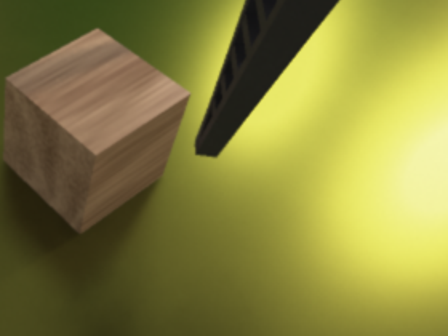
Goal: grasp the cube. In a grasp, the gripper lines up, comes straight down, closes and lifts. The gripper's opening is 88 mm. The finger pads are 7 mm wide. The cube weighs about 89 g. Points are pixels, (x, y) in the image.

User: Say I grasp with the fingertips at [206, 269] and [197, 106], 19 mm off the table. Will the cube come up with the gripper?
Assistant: No.
